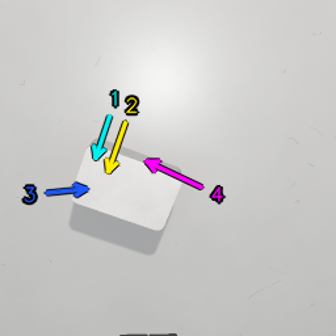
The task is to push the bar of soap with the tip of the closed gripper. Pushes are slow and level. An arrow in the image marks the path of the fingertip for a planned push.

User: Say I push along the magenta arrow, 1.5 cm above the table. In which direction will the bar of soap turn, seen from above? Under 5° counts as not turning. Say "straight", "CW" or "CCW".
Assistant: CCW
